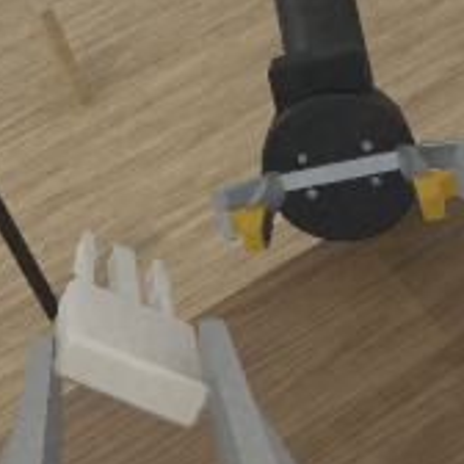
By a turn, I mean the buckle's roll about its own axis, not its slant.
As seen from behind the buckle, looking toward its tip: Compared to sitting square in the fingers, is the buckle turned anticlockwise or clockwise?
clockwise
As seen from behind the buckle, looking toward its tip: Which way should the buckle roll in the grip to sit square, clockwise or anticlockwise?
anticlockwise
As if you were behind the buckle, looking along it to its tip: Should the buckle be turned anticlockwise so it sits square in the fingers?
yes
